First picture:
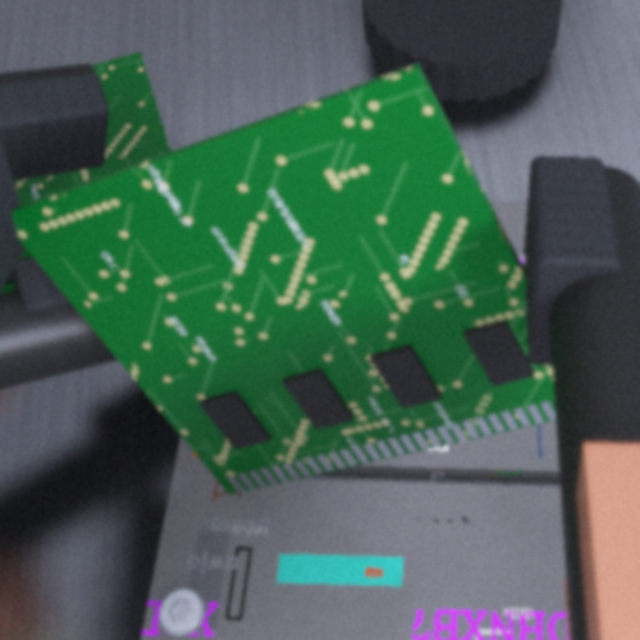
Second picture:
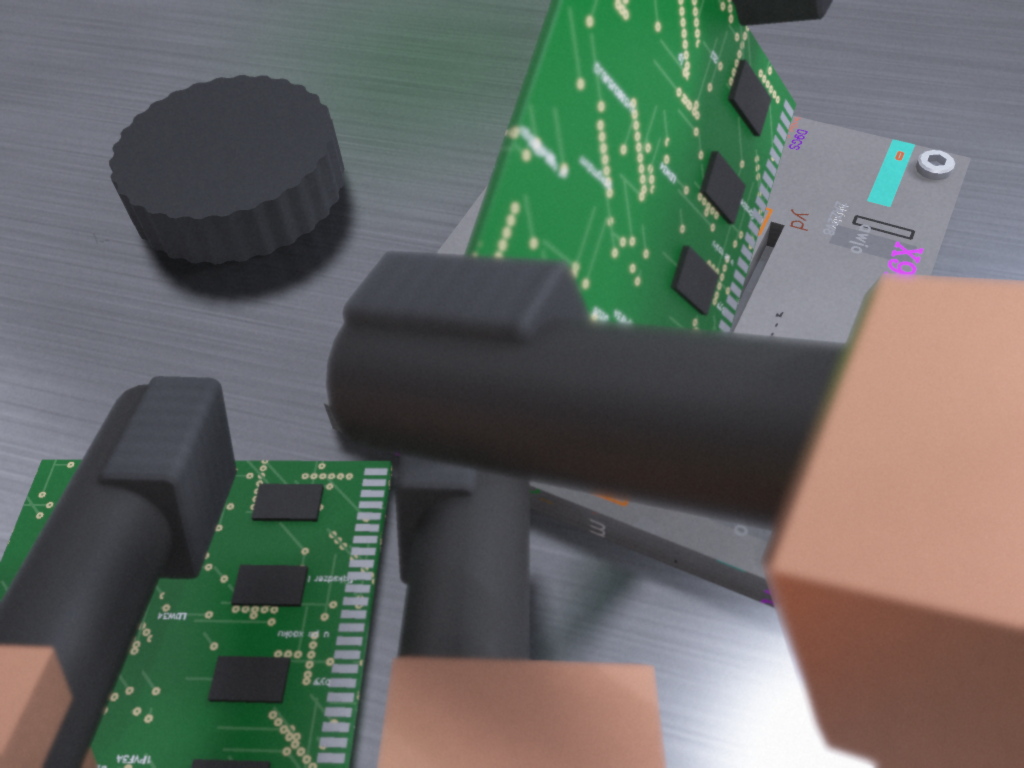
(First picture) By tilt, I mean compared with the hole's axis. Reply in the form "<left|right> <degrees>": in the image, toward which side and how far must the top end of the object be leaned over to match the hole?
right 21.9
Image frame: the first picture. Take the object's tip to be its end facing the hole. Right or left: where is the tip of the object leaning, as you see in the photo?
right
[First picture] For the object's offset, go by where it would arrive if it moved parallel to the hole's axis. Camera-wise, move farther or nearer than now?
Farther
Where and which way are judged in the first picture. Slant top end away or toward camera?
toward
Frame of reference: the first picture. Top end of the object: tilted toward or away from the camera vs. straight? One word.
away
